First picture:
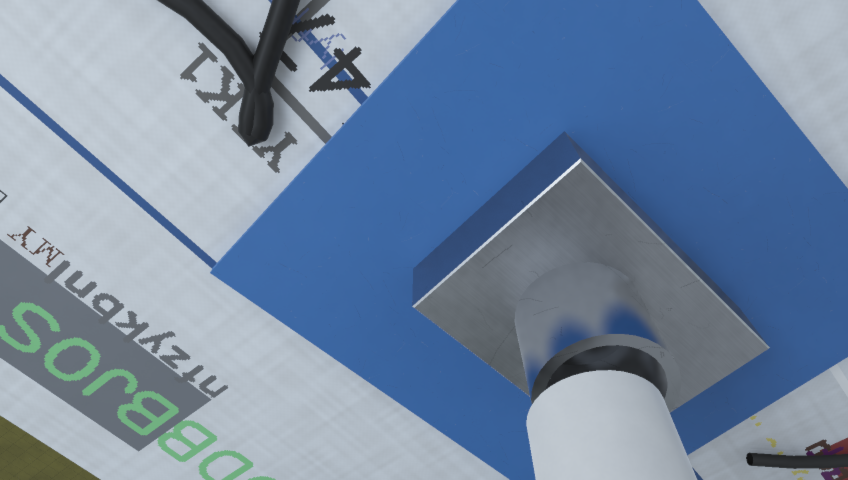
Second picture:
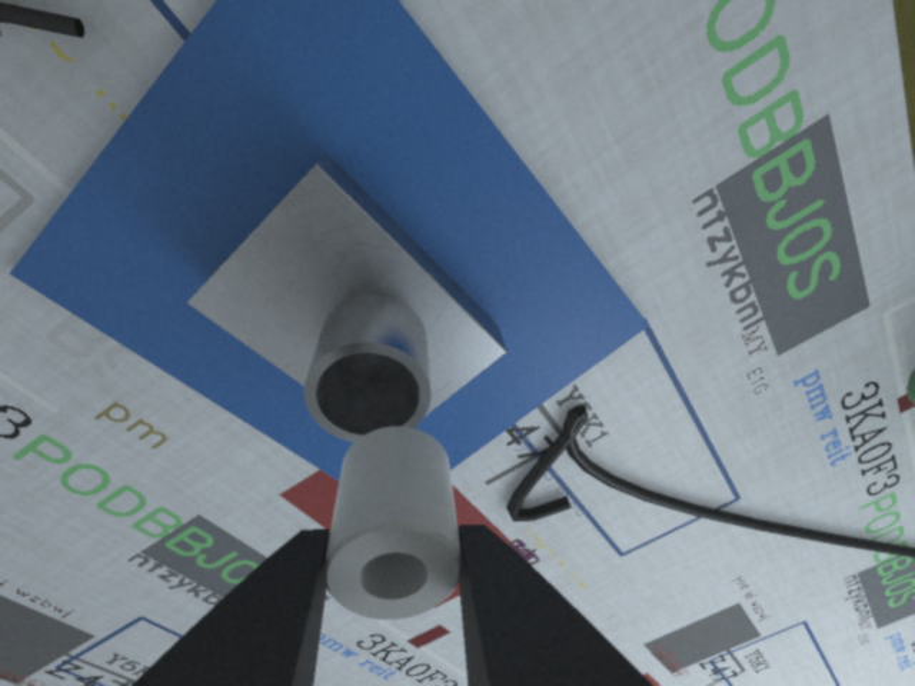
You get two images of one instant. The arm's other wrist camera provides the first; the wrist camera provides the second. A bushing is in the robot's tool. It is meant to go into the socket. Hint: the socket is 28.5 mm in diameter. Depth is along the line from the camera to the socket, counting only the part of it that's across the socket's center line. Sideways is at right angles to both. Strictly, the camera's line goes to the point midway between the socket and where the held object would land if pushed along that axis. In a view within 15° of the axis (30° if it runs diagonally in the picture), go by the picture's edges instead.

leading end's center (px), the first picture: (595, 418)
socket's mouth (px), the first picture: (605, 393)
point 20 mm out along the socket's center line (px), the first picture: (630, 461)
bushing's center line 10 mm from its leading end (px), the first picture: (607, 461)
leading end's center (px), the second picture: (396, 470)
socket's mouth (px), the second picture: (368, 396)
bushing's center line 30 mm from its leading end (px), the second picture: (394, 569)
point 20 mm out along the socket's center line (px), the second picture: (363, 445)
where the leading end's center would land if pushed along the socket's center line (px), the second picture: (397, 424)
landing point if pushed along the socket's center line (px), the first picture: (575, 359)
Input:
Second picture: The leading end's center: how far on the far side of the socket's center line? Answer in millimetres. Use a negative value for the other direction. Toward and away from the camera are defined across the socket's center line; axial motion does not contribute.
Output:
10
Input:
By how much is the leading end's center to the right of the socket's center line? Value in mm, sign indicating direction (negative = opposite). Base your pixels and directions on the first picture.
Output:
-4
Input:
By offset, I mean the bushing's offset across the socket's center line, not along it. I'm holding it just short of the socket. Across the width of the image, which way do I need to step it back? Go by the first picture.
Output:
To the right.
